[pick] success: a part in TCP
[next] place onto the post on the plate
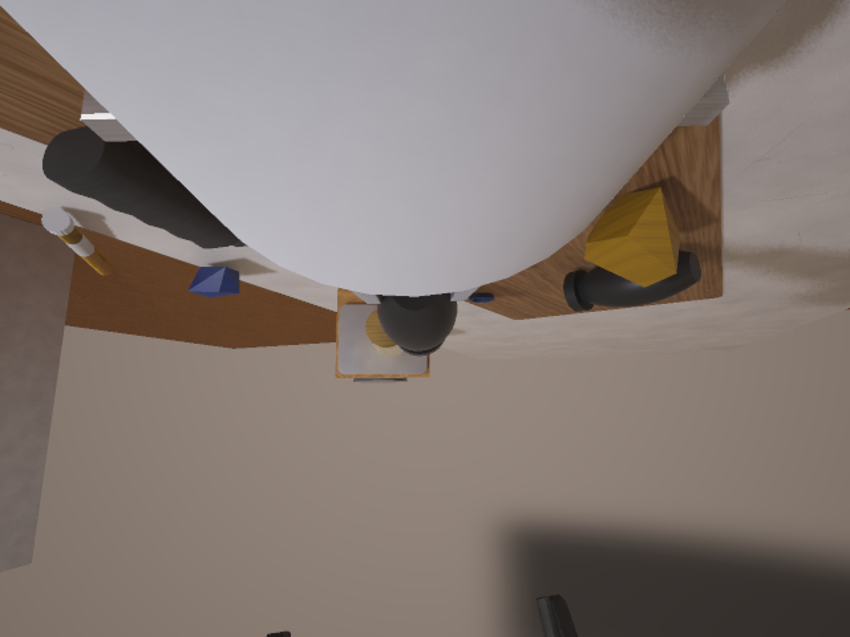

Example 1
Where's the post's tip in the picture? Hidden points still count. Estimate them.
[386, 326]
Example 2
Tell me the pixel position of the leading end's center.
[419, 328]
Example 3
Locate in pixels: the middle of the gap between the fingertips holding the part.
[415, 293]
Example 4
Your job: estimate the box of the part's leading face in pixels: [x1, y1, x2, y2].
[392, 302, 447, 356]
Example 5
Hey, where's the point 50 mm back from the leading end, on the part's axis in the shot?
[417, 307]
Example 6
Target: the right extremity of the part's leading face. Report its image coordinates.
[447, 328]
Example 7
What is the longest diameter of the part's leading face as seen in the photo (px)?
55 px
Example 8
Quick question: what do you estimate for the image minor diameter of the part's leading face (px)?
53 px
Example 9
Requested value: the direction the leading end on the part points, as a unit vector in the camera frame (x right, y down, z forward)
[0.01, 0.21, 0.98]
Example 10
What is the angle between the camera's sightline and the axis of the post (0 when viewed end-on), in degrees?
10.1°
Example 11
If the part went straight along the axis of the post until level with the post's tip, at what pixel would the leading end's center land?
[419, 331]
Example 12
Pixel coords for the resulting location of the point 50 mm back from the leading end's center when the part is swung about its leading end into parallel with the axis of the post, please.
[421, 311]
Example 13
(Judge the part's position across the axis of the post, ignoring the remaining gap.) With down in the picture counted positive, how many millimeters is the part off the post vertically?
2.6 mm
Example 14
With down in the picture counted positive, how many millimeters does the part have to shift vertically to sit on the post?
-2.6 mm
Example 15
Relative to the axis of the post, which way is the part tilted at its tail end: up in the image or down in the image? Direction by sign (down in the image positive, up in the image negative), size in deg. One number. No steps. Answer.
-1.9
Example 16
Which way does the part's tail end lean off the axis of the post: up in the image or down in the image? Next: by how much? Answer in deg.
up, 1.9°
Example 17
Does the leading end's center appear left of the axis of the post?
no
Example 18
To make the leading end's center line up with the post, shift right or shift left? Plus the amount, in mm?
left, 19.0 mm
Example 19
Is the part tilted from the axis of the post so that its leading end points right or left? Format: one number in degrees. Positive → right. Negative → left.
1.9
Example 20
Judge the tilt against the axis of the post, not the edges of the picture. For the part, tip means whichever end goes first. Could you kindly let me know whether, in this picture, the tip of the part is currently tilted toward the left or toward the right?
The tip is tilted toward the right.
